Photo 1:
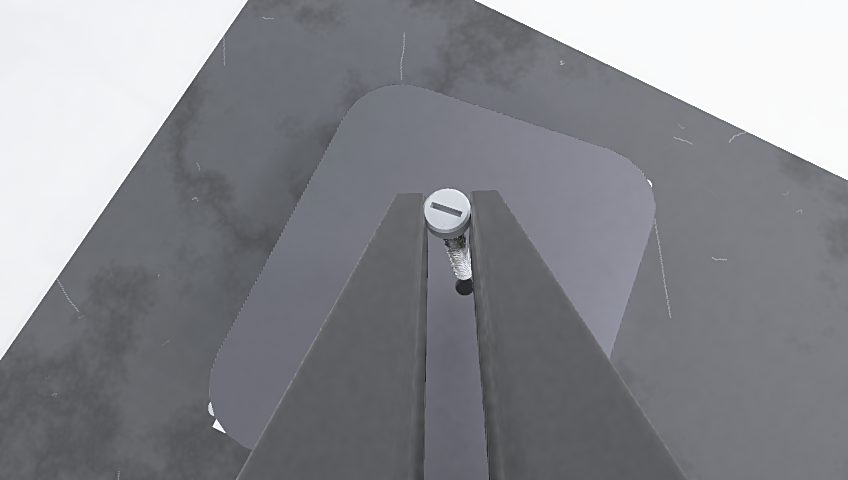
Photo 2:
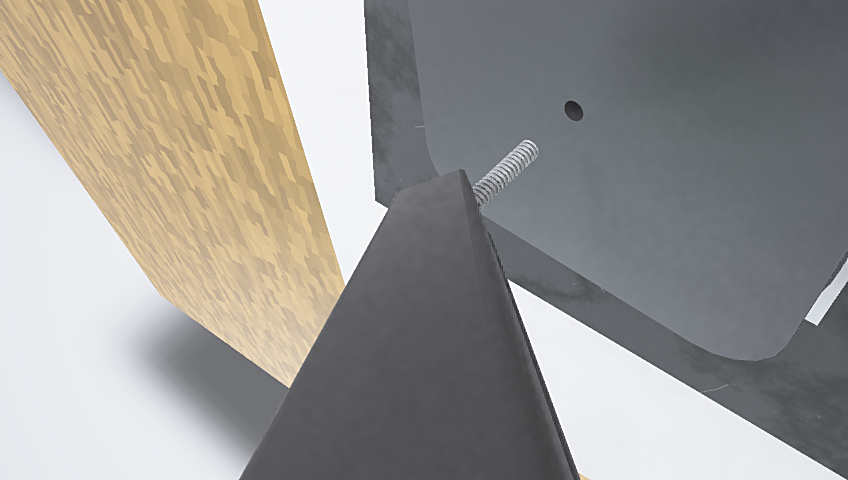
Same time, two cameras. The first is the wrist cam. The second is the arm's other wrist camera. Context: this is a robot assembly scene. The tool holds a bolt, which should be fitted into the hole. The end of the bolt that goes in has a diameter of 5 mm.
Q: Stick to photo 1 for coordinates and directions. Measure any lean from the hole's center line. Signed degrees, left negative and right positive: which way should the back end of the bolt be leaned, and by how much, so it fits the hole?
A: +6°
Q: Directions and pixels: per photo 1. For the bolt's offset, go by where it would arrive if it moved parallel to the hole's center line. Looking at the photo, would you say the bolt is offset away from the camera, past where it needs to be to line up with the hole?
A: No
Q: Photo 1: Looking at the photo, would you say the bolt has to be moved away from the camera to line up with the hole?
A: Yes
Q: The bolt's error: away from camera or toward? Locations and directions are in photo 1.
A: Toward the camera.
